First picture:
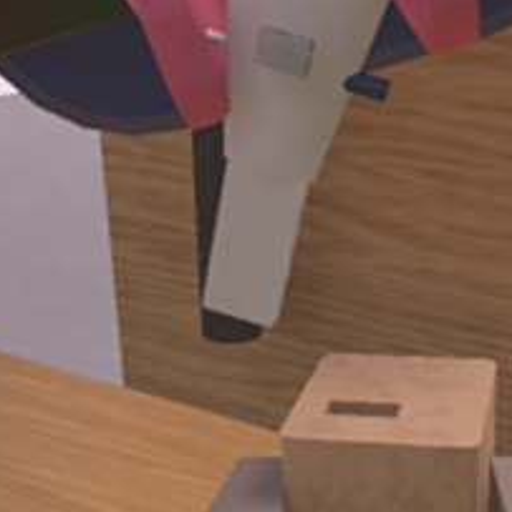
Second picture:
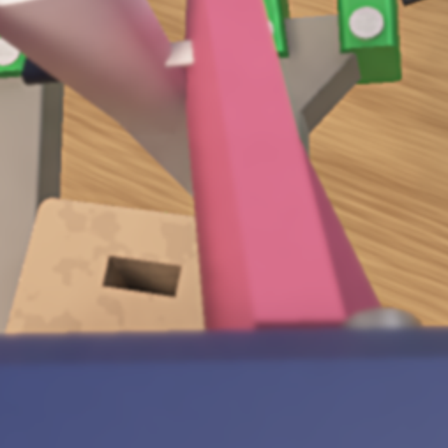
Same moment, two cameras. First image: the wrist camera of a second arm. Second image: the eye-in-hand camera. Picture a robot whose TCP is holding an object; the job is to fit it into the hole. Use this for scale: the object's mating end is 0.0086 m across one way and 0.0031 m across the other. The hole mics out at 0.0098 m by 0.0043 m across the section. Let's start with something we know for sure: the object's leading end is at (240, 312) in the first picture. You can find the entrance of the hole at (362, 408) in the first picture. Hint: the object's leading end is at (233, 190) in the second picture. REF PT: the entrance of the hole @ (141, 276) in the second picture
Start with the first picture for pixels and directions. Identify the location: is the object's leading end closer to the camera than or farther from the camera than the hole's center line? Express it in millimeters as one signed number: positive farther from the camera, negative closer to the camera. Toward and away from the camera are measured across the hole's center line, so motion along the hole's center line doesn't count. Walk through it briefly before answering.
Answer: The first picture: leading end at (240, 312), hole at (362, 408)
The second picture: leading end at (233, 190), hole at (141, 276)
Let g be the gap along the axis, d the offset away from the first picture's camera, and s the offset to the right in the first picture
s ≈ -14.2 mm
In the first picture it looks 12.1 mm out along the axis: 0.9 g + 0.43 d + 0.03 s = 12.1
In the second picture it looks 3.3 mm out along the axis: 0.4 g - 0.84 d + 0.37 s = 3.3
Solving: g = 15.3 mm, d = -2.9 mm
=> -2.9

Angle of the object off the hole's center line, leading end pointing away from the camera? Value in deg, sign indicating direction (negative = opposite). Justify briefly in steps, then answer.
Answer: If it were straight, the object would be seen about 70° from end-on
It's seen about 65° from end-on
Its tail end leans 70 - 65 = 5° closer to the camera, so its leading end points farther from the camera
=> +5

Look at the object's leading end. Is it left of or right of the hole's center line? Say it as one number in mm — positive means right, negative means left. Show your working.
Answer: Leading end at (240, 312), hole at (362, 408)
Gap along the axis ≈ 15.3 mm
Pushed straight in, it lands at (252, 427)
Its miss has a component of 111.0 px left
Scale that way ≈ 7.84 px/mm
Offset = 111.0 / 7.84 = 14.2 mm
=> -14.2

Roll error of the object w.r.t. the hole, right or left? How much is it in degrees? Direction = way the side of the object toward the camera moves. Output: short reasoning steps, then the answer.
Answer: Across its leading end, its midline runs from (207, 302) to (273, 322)
Matched to the hole, that would run from (207, 302) to (273, 323)
So it's rolled about 2° right
=> 2° right

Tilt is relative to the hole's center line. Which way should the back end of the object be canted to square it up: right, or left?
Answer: It should be canted left.

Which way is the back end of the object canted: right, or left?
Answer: It's canted right.

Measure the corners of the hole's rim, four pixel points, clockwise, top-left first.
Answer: (329, 400), (402, 403), (397, 418), (322, 414)

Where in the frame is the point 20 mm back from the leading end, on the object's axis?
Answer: (273, 148)

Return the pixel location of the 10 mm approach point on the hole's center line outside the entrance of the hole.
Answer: (359, 337)

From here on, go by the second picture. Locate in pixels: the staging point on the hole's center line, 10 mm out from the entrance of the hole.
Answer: (125, 246)

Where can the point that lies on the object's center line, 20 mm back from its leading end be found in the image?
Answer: (154, 106)

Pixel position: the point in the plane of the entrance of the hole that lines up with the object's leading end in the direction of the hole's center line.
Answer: (249, 239)
